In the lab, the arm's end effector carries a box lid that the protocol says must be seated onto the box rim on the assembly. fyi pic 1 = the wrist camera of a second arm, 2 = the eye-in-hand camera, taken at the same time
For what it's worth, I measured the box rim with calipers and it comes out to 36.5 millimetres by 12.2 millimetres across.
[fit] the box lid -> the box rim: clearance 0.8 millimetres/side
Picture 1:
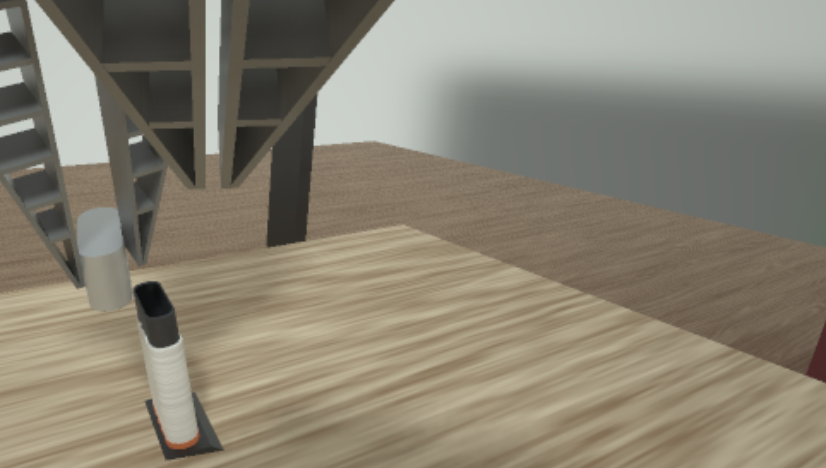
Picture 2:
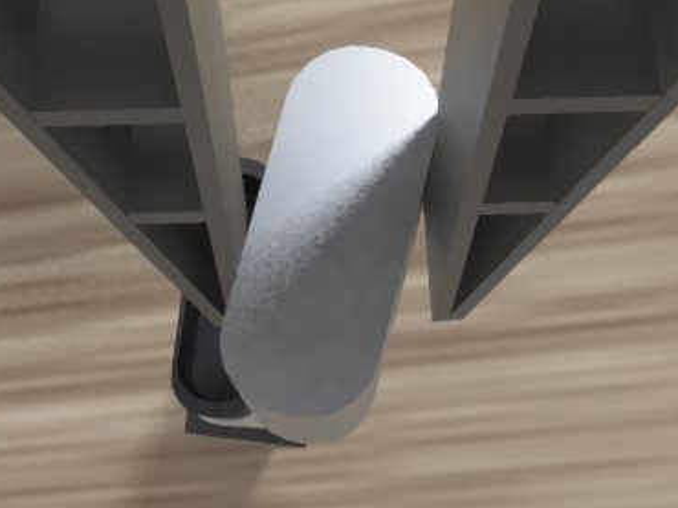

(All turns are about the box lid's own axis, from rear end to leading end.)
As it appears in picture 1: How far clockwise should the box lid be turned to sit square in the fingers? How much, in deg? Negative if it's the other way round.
-16

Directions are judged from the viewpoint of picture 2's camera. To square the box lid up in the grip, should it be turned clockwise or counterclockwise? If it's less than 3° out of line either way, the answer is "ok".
counterclockwise

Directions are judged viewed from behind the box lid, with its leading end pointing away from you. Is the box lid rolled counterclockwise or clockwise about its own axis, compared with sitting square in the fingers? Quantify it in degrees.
16° clockwise
